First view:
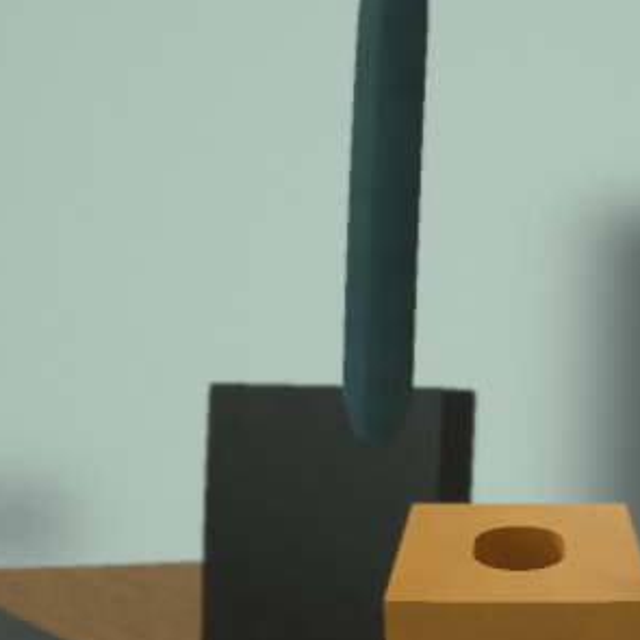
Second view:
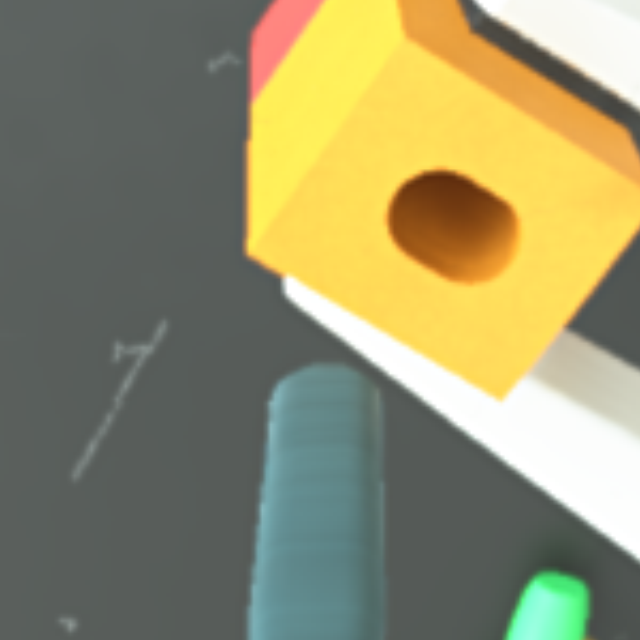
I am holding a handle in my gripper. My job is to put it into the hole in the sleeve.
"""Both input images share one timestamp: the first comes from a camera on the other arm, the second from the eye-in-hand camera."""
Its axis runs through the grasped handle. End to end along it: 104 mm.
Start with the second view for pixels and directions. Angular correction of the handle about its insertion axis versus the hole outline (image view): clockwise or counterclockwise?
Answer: clockwise
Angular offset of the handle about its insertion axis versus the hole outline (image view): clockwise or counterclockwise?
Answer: counterclockwise
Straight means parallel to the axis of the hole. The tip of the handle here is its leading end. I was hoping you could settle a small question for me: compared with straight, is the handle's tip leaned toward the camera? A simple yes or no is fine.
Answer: No
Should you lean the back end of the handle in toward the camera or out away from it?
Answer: away
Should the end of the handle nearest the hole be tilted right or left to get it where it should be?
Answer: left
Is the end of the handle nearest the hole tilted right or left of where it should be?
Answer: right
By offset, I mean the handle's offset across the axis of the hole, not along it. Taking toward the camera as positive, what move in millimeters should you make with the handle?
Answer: 8 mm
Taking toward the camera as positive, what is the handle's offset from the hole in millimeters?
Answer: -8 mm
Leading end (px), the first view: [376, 437]
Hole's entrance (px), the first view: [519, 547]
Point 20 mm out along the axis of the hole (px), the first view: [519, 333]
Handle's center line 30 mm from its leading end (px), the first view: [387, 114]
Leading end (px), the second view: [327, 383]
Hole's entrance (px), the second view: [454, 227]
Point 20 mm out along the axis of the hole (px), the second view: [478, 334]
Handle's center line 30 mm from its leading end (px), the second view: [320, 558]
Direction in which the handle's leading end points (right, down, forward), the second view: [0.02, -0.15, 0.99]
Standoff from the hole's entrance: 9 mm
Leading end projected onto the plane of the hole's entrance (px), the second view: [324, 331]
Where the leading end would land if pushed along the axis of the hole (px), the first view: [379, 532]
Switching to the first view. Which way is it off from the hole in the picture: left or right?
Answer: Left
